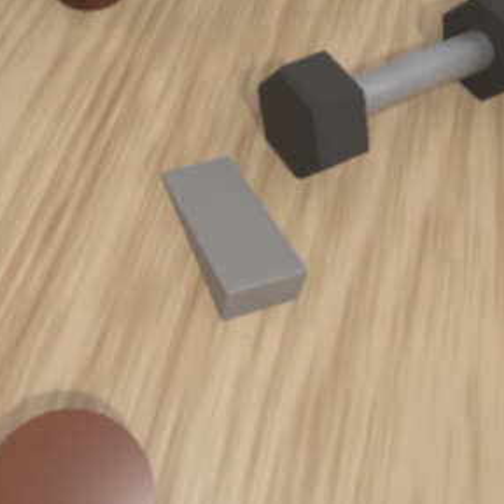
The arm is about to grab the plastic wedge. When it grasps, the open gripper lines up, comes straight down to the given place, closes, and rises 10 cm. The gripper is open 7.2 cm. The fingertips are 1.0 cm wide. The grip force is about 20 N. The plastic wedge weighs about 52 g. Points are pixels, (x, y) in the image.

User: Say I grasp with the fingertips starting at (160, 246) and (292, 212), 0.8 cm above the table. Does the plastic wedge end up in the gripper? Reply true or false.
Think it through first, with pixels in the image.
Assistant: Way in: clear.
The fingers overlap it by 0.9 cm from their tips.
Width at the pads: 4.0 cm
Once gripped, the pads press on it head-on.
Weight: about 52 g
Center of mass: (236, 243), 1.0 cm horizontally from the middle of where it's gripped
The pads can hold that.
Answer: true
